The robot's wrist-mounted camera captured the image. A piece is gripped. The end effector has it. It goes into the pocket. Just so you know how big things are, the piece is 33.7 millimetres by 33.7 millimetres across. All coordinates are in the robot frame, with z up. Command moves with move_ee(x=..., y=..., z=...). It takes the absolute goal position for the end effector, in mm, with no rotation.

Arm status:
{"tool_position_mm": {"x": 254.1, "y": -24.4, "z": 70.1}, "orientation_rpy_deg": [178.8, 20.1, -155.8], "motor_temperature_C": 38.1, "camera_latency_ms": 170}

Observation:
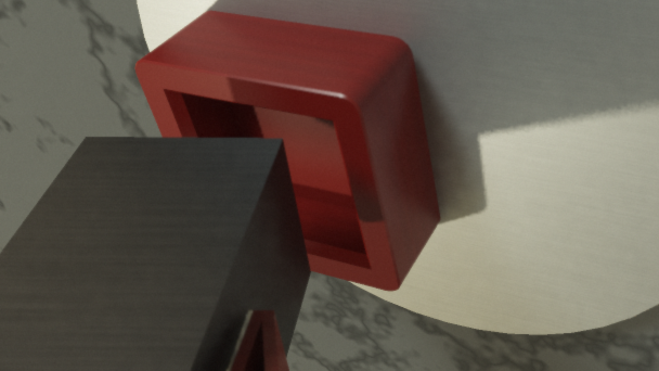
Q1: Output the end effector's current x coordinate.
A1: 254.1
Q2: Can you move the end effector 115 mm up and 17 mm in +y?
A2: move_ee(x=254.1, y=-7.4, z=185.1)
